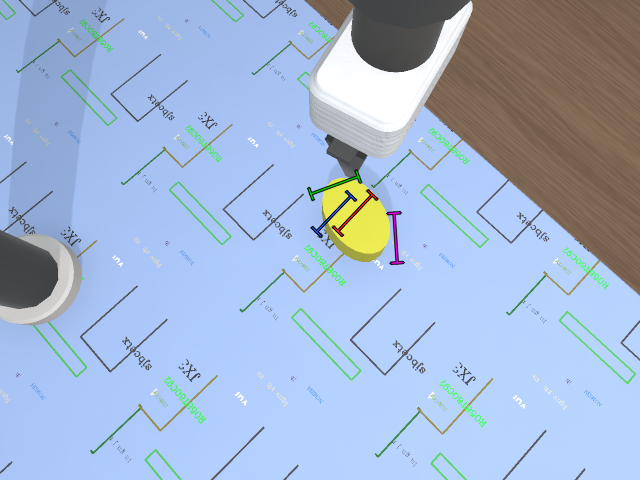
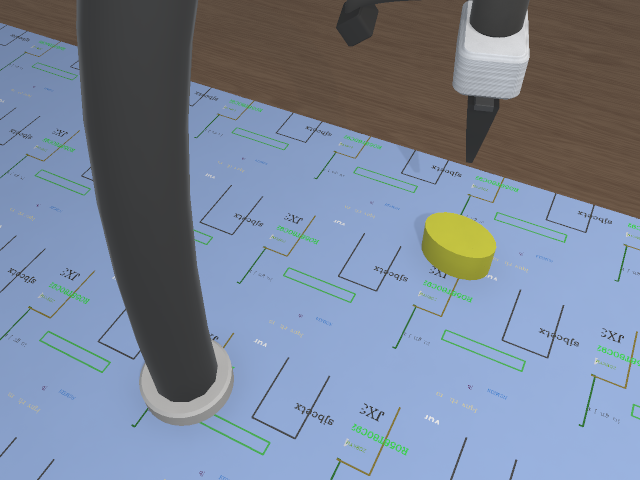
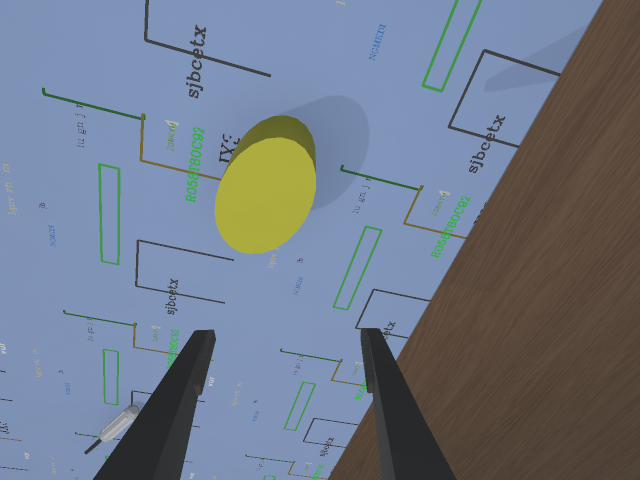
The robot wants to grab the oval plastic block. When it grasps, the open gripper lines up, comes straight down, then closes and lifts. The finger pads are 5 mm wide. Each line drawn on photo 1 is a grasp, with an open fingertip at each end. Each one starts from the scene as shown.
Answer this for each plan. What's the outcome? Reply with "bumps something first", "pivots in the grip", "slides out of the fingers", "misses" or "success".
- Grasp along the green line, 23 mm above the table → slides out of the fingers
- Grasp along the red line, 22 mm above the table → bumps something first
